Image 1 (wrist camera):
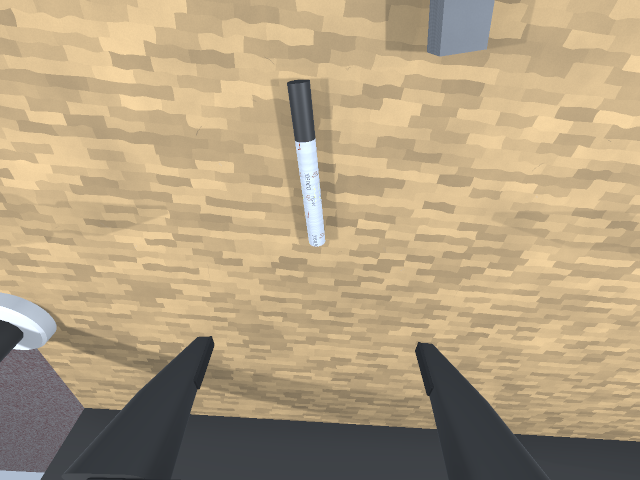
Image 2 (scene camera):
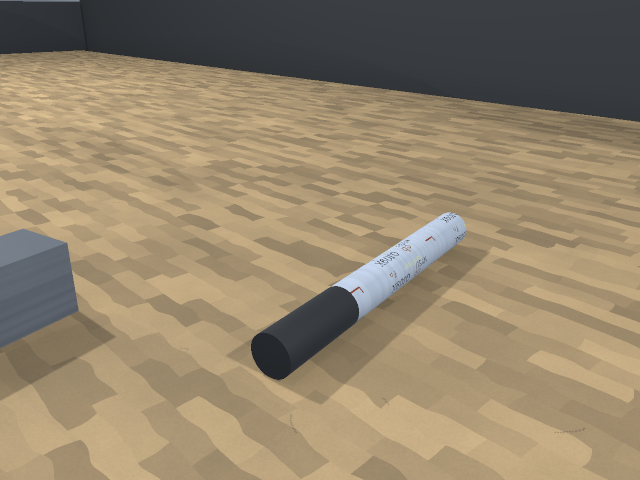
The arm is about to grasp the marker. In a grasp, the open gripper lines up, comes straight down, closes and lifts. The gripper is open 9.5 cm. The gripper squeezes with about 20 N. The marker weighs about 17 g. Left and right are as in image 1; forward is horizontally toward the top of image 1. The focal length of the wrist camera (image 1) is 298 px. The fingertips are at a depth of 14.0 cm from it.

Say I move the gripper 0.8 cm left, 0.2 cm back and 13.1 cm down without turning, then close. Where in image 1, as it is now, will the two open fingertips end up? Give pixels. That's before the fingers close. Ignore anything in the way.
(252, 203) and (367, 206)

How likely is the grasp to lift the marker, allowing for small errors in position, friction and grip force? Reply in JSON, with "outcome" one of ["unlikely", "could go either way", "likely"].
{"outcome": "unlikely"}

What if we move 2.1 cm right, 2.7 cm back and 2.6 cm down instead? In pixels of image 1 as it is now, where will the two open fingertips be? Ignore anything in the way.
(271, 330) and (432, 335)

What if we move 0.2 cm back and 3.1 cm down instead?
(231, 293) and (401, 299)

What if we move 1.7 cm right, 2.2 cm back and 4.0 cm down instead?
(268, 305) and (421, 310)

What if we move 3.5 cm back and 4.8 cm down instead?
(246, 309) and (388, 313)

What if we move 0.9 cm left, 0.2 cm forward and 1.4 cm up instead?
(182, 366) and (404, 372)
